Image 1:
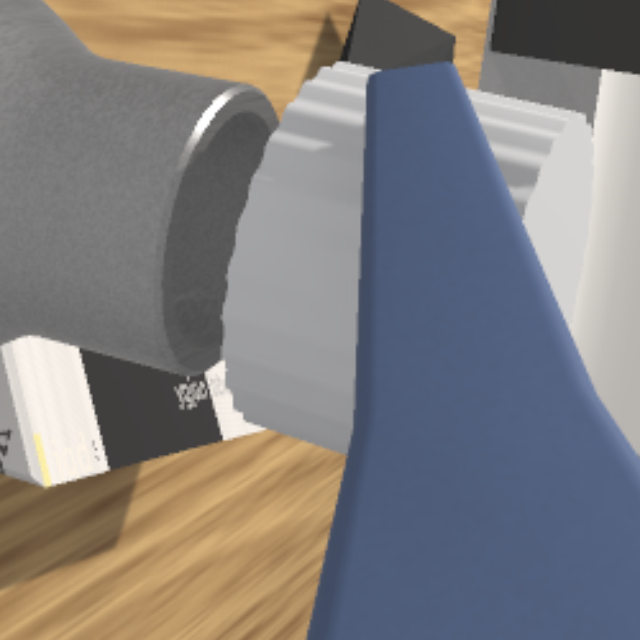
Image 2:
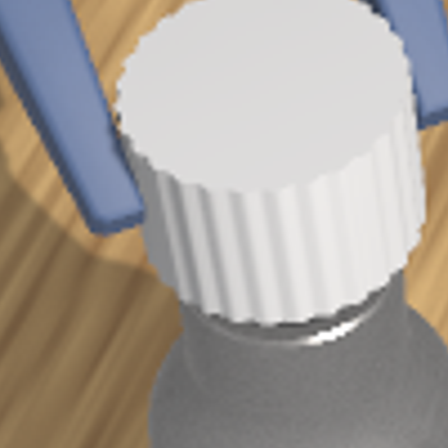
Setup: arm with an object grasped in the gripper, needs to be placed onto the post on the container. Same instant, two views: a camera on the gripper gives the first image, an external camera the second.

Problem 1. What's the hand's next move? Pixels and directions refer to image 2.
Move the object 1 mm farther from the camera. Then slide it straight on.
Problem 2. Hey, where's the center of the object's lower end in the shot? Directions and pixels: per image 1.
(306, 241)
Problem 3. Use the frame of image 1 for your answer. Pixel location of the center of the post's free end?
(228, 230)
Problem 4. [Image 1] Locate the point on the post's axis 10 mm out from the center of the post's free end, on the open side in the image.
(326, 251)
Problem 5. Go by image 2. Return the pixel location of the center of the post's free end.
(287, 254)
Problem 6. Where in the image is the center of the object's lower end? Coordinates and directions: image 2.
(284, 216)
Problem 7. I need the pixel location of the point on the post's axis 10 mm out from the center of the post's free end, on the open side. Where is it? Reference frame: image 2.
(280, 200)
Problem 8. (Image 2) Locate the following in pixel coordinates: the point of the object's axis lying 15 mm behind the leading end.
(269, 129)
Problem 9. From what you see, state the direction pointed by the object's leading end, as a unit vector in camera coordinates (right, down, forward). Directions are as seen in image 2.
[0.09, 0.71, 0.70]
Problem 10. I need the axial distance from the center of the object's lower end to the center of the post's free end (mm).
8
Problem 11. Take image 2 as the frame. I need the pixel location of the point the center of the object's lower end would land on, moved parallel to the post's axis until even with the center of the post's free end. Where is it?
(289, 258)
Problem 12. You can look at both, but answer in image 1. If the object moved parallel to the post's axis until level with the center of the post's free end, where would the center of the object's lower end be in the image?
(231, 224)
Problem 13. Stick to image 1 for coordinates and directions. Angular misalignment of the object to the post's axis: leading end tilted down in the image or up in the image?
Up
